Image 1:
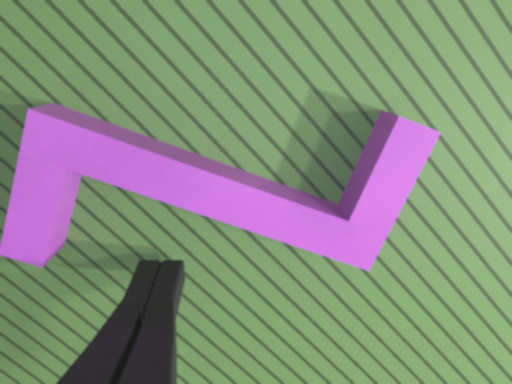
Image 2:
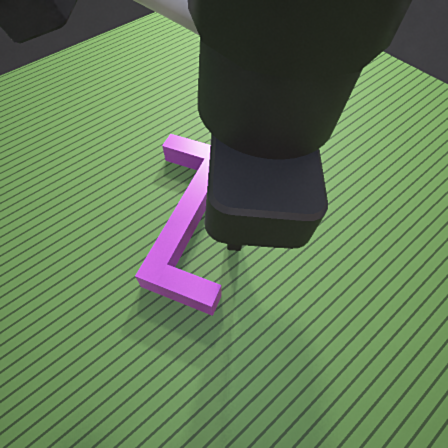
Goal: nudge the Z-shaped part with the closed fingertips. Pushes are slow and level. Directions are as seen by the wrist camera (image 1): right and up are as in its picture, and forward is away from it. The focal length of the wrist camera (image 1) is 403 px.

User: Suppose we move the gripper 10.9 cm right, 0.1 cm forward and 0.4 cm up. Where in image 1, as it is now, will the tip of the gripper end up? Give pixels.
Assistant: [413, 259]

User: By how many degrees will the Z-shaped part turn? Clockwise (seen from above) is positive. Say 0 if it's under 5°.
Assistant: 0

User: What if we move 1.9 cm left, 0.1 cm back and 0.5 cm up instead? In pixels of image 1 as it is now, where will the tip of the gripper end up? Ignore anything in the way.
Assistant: [117, 259]

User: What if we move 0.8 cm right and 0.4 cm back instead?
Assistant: [179, 272]
